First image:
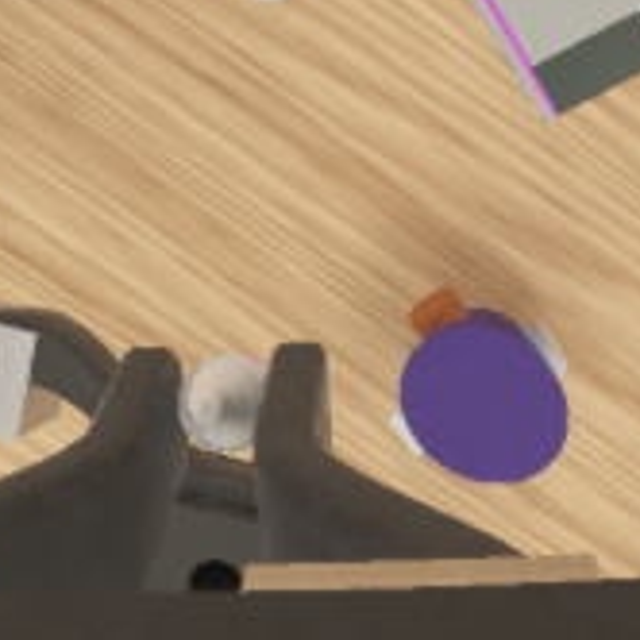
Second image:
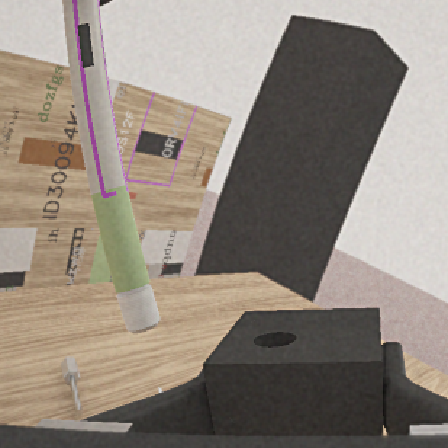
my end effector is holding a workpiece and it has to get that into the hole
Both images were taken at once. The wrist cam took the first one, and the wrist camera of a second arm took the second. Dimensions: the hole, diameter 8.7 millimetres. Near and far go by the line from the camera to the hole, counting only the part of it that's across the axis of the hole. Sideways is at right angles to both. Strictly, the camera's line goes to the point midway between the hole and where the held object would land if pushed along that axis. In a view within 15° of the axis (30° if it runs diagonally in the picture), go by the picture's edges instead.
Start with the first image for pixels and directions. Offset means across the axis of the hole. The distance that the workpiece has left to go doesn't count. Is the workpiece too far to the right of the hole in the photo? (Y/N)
Y
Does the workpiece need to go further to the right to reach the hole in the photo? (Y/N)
N
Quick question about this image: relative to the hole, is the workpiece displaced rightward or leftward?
It's displaced rightward.
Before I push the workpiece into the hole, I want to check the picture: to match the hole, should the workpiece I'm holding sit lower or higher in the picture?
lower
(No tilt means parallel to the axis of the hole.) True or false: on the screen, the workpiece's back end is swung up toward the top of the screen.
True
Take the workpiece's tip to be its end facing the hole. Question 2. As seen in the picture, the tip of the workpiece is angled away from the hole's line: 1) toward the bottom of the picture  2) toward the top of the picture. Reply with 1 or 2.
1
